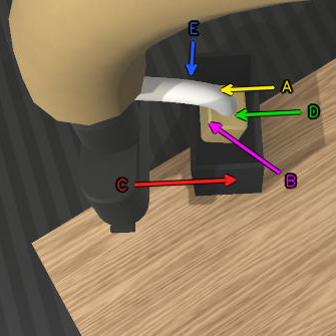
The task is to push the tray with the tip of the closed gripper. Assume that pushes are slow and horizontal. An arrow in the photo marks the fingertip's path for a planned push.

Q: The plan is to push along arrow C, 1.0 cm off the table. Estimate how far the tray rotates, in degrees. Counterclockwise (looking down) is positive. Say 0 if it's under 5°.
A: 37
